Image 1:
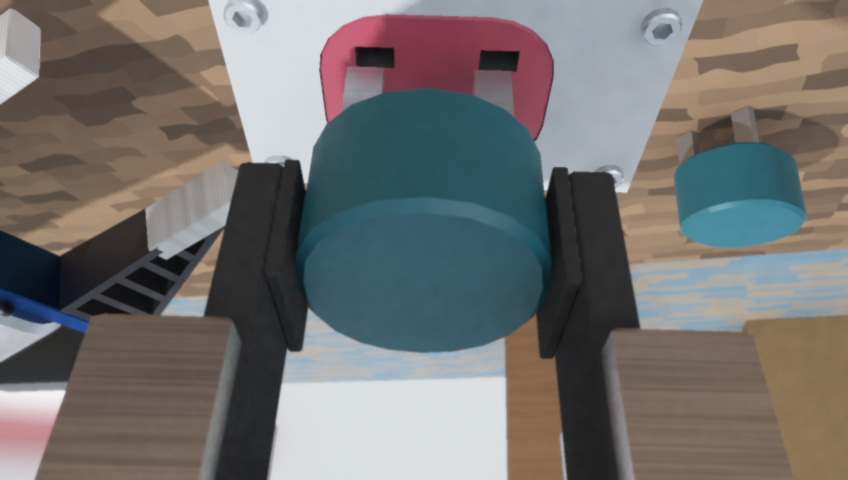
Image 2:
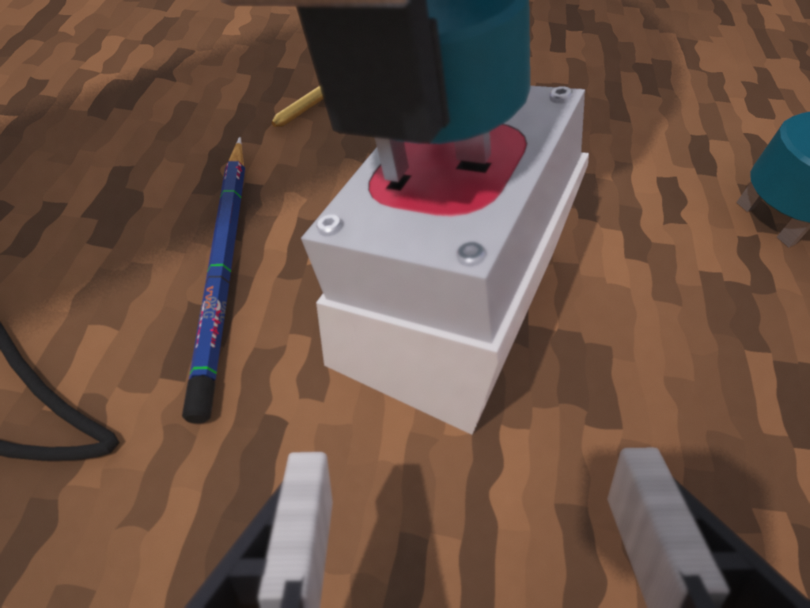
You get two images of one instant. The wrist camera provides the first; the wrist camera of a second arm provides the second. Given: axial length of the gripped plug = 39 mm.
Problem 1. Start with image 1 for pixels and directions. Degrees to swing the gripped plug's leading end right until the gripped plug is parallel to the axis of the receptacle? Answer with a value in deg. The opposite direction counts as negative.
0
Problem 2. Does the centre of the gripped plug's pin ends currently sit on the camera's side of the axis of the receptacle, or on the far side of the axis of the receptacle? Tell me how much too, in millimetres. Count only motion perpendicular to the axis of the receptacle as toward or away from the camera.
far side, 1 mm
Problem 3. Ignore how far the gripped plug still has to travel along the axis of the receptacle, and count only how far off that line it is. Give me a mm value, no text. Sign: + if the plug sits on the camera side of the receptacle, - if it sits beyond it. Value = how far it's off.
-1
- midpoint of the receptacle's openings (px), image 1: x=435, y=99
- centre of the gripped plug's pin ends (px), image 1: x=427, y=115
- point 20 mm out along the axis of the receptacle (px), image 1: x=433, y=180
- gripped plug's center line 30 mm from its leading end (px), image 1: x=424, y=246
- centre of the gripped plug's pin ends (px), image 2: x=447, y=155
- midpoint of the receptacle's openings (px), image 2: x=447, y=162
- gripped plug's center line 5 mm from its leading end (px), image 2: x=445, y=138
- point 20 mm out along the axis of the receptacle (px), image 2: x=438, y=93
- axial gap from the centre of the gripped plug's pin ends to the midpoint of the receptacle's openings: 3 mm
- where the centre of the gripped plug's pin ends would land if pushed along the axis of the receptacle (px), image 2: x=448, y=165
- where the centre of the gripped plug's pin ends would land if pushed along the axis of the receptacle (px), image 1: x=428, y=103
